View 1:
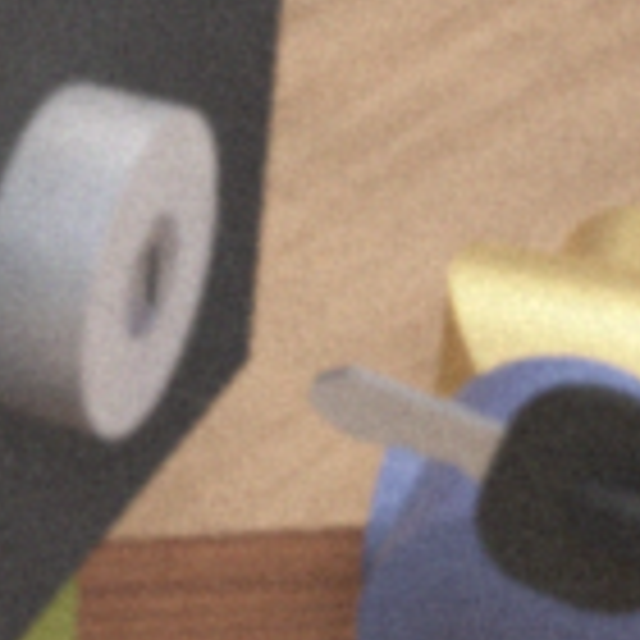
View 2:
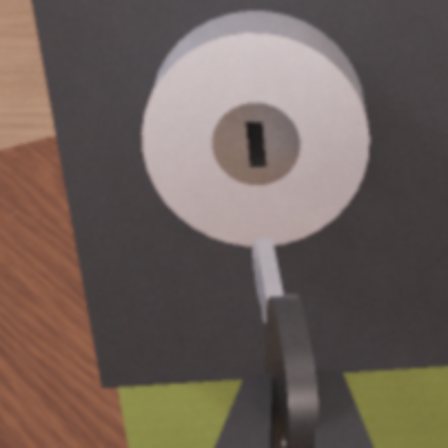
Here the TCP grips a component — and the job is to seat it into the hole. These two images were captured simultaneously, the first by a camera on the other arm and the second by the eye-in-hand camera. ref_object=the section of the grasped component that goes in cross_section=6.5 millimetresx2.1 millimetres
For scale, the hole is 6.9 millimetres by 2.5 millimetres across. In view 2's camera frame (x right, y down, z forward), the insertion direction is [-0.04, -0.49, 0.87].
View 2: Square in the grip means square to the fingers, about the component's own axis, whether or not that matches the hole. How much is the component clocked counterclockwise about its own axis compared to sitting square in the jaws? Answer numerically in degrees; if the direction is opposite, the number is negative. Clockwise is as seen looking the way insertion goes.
-6
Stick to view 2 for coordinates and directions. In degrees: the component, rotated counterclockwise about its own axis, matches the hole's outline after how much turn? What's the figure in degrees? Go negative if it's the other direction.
6
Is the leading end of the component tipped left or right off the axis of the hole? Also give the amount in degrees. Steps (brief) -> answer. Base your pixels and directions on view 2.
Leading end at [260, 244]
30 mm back along its center line: [290, 403]
If it were straight, that would be at [253, 361]
The difference has a component of 40.7 px right
At about 8.93 px/mm, that's 40.7 / 8.93 = 4.6 mm
Its back end leans asin(4.6 / 30) = 9° that way, so its leading end points left
Final answer: 9 degrees left
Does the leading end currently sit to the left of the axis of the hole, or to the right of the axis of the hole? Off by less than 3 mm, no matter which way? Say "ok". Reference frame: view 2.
ok
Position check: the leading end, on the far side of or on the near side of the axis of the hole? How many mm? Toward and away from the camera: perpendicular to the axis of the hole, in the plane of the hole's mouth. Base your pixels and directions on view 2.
7.4 mm to the far side
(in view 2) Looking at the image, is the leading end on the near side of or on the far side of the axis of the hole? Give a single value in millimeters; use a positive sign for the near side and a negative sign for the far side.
-7.4
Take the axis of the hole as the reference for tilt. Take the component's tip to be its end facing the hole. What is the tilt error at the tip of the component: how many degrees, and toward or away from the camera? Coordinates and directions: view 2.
11° toward the camera
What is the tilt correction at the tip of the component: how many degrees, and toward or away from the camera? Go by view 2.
11° away from the camera
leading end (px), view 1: [311, 386]
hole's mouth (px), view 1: [151, 276]
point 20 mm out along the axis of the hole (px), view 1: [345, 326]
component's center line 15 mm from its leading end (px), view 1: [456, 444]
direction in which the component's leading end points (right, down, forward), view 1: [-0.92, -0.38, 0.08]
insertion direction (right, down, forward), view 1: [-0.90, -0.30, 0.31]
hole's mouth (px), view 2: [256, 144]
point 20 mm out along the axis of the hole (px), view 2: [251, 200]
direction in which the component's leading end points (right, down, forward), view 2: [-0.17, -0.66, 0.74]
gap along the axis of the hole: 17.2 mm
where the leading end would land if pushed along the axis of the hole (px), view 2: [263, 193]
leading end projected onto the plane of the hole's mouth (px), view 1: [148, 342]
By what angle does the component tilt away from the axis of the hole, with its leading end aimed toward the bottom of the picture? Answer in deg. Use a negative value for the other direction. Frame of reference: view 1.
-7
